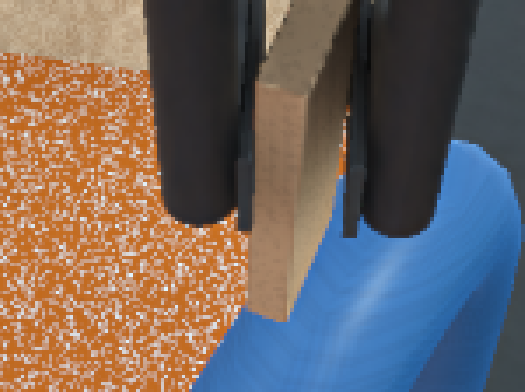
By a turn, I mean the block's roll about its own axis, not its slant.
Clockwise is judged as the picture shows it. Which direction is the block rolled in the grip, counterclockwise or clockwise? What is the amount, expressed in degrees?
Clockwise, 18°
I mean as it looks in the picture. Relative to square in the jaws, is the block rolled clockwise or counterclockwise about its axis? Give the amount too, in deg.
Clockwise, 18°
